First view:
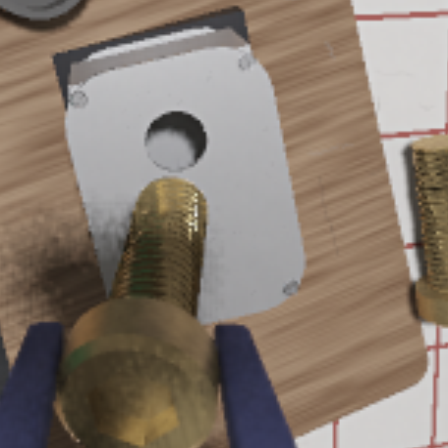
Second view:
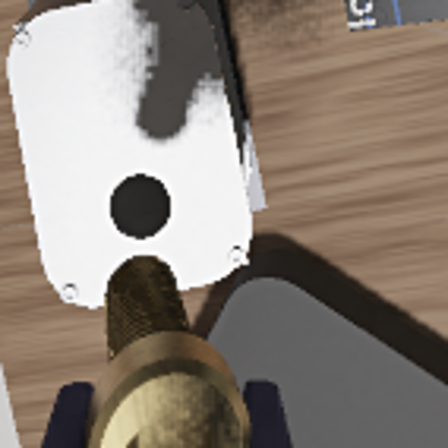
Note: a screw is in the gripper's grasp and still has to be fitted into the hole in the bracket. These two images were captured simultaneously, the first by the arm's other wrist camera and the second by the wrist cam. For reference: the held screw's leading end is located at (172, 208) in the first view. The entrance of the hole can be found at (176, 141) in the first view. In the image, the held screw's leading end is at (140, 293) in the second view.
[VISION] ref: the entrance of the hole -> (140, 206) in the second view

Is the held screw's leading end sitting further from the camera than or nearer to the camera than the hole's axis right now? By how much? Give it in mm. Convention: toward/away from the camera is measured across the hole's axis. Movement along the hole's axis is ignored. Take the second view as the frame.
3.5 mm nearer

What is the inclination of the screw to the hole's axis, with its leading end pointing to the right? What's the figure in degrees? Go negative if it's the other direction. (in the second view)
-8

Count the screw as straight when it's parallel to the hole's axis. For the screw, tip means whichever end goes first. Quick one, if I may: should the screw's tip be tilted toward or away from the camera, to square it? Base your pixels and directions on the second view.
Toward
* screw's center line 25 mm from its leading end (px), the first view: (159, 270)
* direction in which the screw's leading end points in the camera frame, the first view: [0.14, -0.39, 0.91]
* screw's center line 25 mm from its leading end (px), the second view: (150, 344)
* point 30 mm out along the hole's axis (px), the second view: (126, 267)
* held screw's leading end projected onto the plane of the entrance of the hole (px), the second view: (159, 196)
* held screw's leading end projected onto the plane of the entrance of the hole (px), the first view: (157, 151)

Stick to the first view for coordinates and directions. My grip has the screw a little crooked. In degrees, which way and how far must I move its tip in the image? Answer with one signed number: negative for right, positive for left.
12°
